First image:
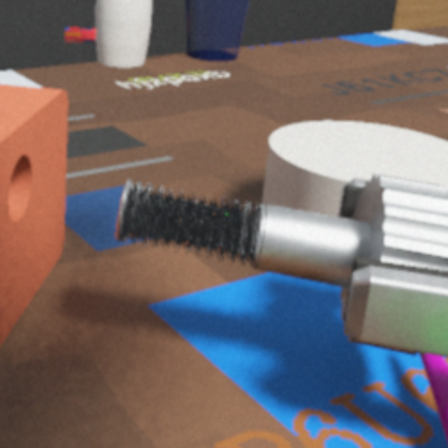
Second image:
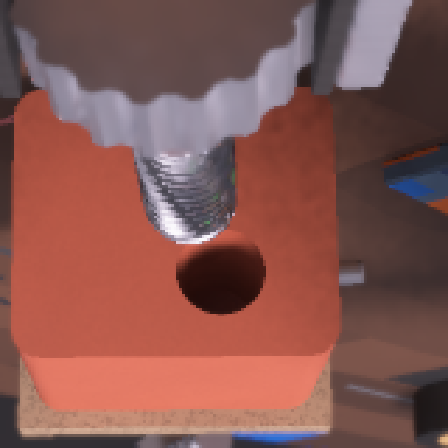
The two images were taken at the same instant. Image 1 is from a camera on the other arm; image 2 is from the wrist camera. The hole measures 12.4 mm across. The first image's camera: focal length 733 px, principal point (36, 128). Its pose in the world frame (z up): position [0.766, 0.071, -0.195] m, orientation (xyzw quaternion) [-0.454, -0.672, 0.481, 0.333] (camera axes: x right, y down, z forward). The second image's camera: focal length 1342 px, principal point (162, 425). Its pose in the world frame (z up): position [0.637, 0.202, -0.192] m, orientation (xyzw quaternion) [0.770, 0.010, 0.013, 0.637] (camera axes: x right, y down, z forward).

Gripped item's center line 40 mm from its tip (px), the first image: (352, 254)
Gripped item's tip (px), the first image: (122, 209)
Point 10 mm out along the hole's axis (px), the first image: (72, 195)
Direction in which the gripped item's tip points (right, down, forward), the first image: [-0.96, -0.17, 0.23]
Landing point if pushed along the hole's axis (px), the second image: (188, 248)
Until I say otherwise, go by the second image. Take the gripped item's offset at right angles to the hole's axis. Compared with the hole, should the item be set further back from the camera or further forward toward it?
Further forward
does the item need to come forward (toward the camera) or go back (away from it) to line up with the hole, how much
forward, 3.0 mm
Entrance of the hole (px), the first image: (20, 187)
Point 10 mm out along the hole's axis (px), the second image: (223, 248)
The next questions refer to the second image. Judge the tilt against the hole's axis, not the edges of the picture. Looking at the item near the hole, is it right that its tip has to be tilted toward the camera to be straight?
No
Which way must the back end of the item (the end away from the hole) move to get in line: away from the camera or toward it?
Toward it
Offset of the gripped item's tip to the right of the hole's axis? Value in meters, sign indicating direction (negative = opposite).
-0.0047
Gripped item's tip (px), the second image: (190, 202)
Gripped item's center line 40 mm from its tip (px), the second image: (169, 29)
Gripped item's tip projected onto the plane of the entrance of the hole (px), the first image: (28, 195)
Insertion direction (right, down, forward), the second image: [0.01, 0.19, 0.98]
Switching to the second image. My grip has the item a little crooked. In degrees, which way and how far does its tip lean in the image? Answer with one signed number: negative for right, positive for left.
-4°
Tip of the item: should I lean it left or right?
Left.
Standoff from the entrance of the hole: 0.0182 m
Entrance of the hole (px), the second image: (220, 271)
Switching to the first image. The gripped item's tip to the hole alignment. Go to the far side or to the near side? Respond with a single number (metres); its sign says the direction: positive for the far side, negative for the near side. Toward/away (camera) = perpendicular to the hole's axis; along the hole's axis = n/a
-0.0055
